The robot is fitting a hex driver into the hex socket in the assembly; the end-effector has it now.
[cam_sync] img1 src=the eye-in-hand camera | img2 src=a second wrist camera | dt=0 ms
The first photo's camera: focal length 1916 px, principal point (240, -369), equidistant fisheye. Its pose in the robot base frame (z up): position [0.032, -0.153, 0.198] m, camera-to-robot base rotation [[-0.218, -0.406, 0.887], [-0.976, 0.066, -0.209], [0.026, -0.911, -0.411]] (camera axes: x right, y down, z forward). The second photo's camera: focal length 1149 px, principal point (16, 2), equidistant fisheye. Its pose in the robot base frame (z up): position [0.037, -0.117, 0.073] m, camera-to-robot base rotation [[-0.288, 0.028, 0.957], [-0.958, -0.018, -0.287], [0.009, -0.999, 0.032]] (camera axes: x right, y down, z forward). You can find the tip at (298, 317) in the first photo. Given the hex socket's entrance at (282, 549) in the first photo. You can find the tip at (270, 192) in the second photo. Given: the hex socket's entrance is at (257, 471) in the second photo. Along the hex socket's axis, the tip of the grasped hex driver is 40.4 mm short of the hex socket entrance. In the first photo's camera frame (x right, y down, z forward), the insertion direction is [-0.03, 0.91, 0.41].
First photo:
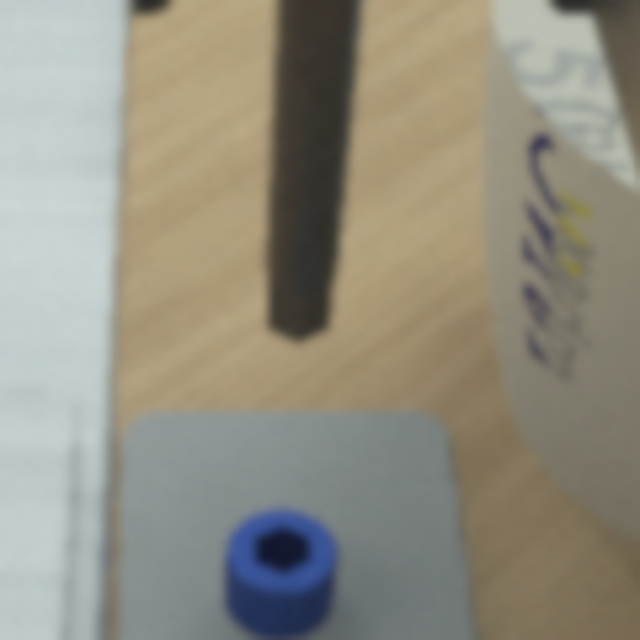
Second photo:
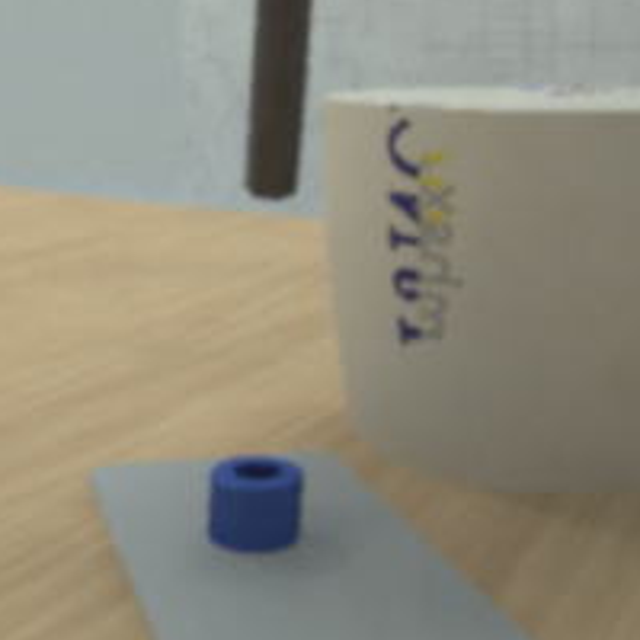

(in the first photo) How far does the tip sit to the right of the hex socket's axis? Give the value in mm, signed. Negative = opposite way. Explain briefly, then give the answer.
Tip at (298, 317), hex socket at (282, 549)
Gap along the axis ≈ 40.4 mm
Pushed straight in, it lands at (282, 549)
Its miss has a component of 0.5 px right
Scale that way ≈ 8.41 px/mm
Offset = 0.5 / 8.41 = 0.1 mm
=> +0.1
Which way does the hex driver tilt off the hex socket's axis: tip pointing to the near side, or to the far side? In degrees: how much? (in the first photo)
far side, 13°
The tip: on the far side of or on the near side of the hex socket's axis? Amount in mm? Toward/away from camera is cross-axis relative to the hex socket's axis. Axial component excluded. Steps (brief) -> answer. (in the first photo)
The first photo: tip at (298, 317), hex socket at (282, 549)
The second photo: tip at (270, 192), hex socket at (257, 471)
Let g be the gap along the axis, d the offset away from the first photo's camera, and s the offset to the right in the first photo
s ≈ 0.1 mm
In the first photo it looks 25.1 mm out along the axis: 0.62 g + 0.78 d = 25.1
In the second photo it looks 37.6 mm out along the axis: 0.93 g + 0.35 d + 0.08 s = 37.6
Solving: g = 40.4 mm, d = 0.1 mm
=> far side, 0.1 mm
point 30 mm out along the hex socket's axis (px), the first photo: (293, 383)
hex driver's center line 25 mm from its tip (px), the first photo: (307, 181)
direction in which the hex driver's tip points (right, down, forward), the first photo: [-0.01, 0.79, 0.61]
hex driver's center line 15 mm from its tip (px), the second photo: (278, 87)
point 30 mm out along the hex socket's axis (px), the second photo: (267, 267)
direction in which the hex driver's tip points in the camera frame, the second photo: [-0.01, 0.98, 0.20]
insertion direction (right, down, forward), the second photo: [-0.01, 1.00, -0.03]
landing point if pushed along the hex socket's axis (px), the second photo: (257, 471)
